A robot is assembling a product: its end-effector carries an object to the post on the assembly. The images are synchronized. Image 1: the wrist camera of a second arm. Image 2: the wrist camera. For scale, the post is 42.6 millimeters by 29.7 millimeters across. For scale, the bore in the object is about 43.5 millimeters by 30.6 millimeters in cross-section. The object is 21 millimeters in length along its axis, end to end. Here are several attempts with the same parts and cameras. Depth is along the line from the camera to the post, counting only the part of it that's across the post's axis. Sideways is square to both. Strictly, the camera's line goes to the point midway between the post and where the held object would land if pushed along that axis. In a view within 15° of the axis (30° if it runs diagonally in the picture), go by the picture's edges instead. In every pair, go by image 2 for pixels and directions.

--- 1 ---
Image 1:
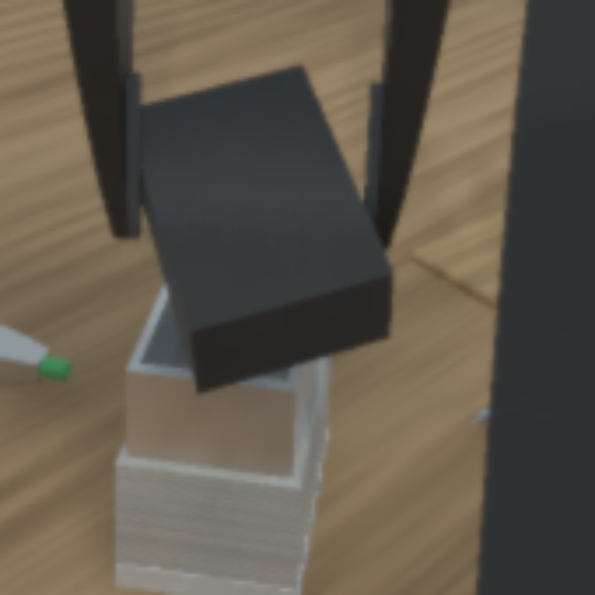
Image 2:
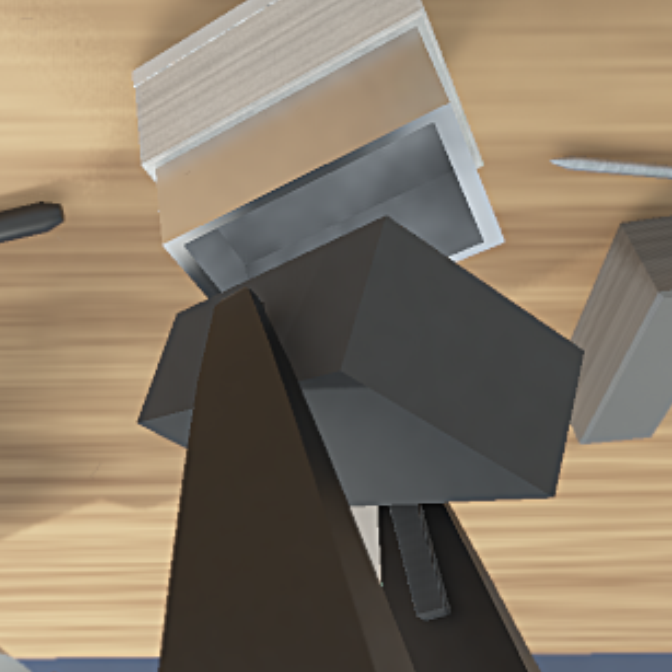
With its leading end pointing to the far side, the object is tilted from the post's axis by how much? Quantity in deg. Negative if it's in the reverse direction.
-7.3
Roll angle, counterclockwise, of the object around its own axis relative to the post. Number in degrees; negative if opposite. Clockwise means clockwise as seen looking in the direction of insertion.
26.4
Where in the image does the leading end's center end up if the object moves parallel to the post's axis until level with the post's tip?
(337, 261)

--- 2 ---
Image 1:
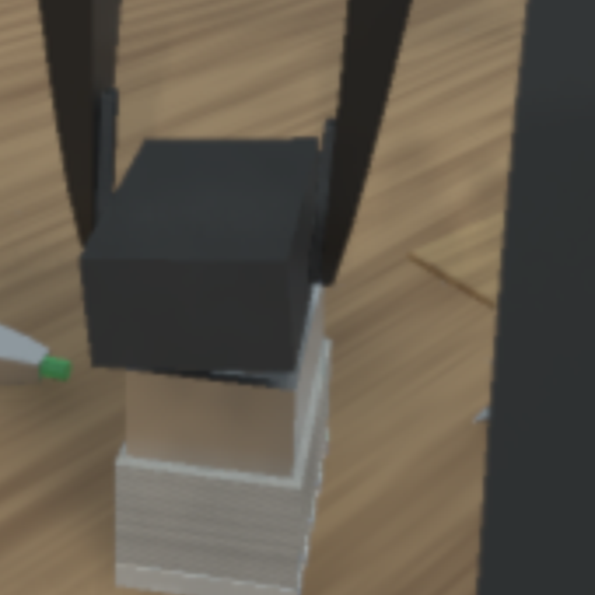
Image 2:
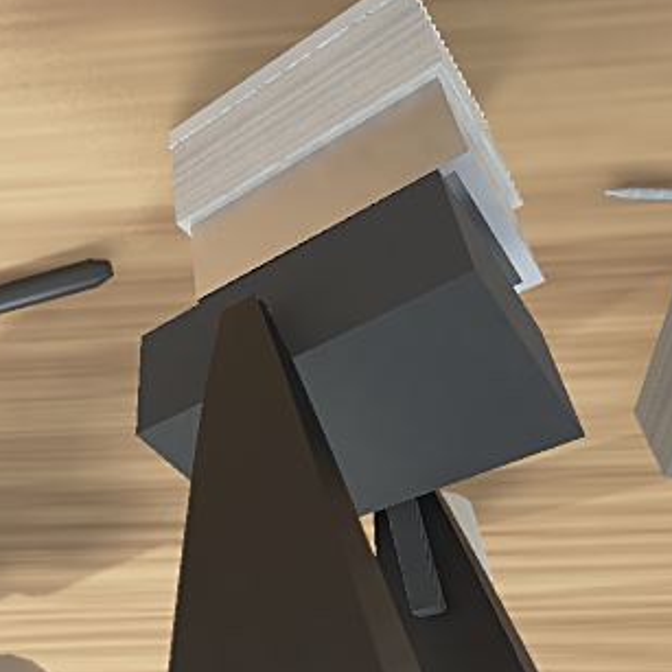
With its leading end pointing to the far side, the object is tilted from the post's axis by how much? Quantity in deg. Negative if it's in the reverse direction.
5.5
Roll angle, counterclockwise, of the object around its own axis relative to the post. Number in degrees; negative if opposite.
0.9
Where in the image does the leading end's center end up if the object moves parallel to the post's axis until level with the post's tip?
(328, 300)

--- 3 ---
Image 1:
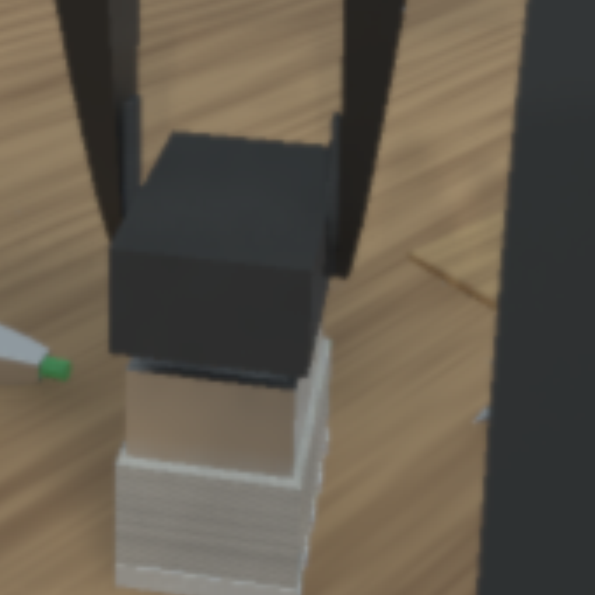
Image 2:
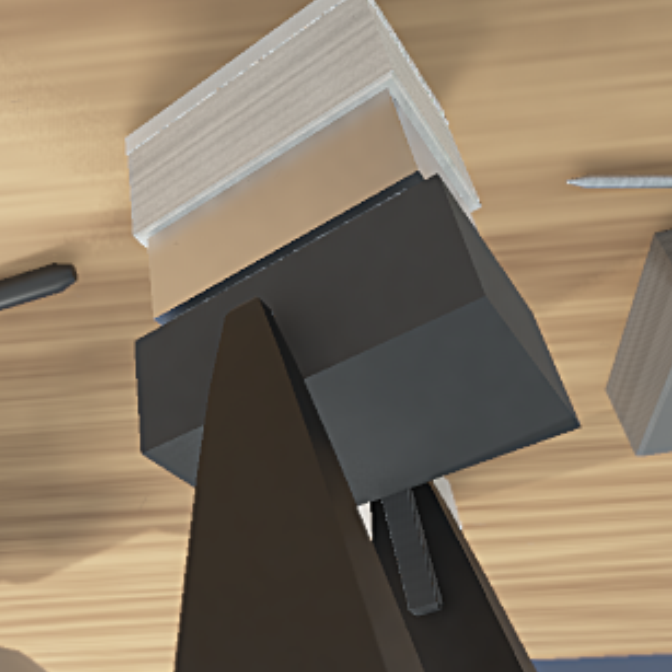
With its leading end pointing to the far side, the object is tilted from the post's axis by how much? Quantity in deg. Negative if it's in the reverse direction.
0.0
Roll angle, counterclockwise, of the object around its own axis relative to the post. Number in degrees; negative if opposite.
0.0
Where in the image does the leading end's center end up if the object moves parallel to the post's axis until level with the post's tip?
(324, 304)

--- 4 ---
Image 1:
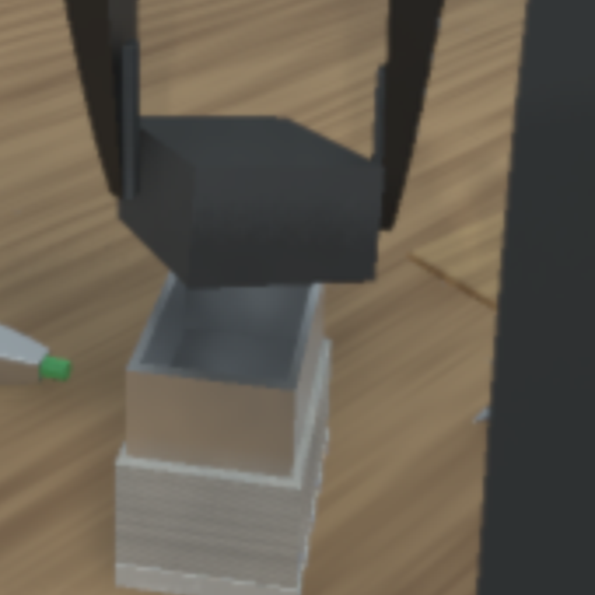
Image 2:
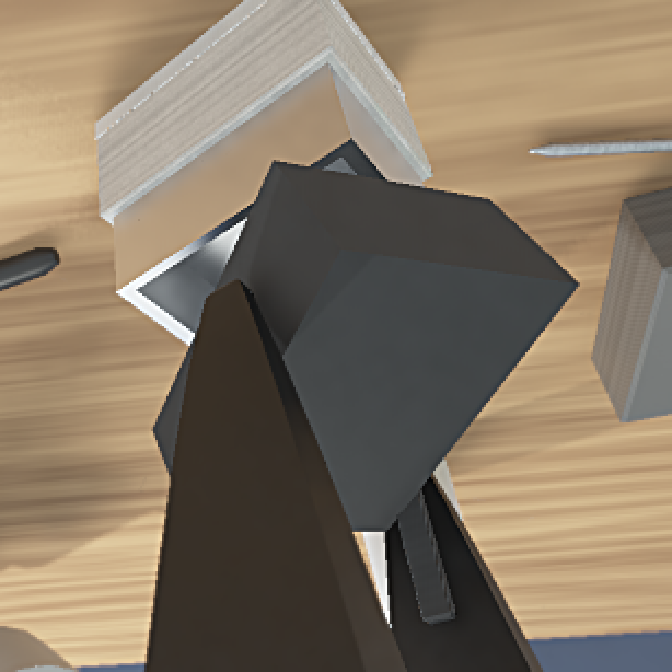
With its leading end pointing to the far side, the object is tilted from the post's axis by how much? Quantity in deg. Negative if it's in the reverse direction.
6.2
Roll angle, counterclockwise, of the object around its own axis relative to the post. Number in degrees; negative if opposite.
29.1
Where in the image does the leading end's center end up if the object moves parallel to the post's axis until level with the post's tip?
(294, 264)
